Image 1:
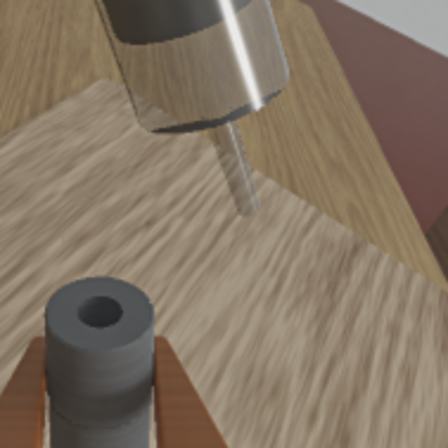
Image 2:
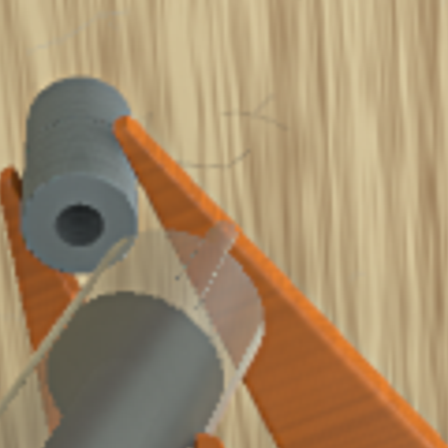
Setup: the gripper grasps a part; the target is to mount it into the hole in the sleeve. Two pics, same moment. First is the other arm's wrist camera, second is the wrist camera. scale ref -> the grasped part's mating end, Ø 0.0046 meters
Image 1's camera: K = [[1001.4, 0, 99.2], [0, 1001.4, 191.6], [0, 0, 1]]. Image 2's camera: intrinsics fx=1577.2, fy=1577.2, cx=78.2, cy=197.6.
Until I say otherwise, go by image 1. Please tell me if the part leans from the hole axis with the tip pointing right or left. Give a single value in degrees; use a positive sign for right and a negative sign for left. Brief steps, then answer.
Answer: Tip at [249, 210]
30 mm back along its center line: [193, 39]
If it were straight, that would be at [268, 42]
The difference has a component of 73.2 px left
At about 6.99 px/mm, that's 73.2 / 6.99 = 10.5 mm
Its tail end leans asin(10.5 / 30) = 20° that way, so its tip points right
Answer: 20

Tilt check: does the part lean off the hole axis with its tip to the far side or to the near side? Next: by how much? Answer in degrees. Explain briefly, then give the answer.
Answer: If it were straight, the part would be seen about 53° from end-on
It's seen about 61° from end-on
Its tail end leans 61 - 53 = 8° to the far side, so its tip points to the near side
Answer: Near side, 8°

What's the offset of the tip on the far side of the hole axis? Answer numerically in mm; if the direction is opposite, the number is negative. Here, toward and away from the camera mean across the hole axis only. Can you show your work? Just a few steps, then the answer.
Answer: Image 1: tip at [249, 210], hole at [99, 311]
Image 2: tip at [224, 231], hole at [79, 225]
Let g be the gap along the axis, d the offset away from image 1's camera, and s the offset to the right in image 1
s ≈ 23.7 mm
In image 1 it looks 16.0 mm out along the axis: 0.73 g + 0.68 d - 0.06 s = 16.0
In image 2 it looks 0.8 mm out along the axis: 0.52 g - 0.8 d - 0.31 s = 0.8
Solving: g = 20.8 mm, d = 3.3 mm
Answer: 3.3
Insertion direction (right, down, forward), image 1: [0.00, 0.80, 0.59]
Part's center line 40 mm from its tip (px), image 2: [127, 388]
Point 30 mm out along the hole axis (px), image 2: [79, 334]
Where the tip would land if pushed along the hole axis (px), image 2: [213, 161]
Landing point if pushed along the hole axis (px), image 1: [238, 307]
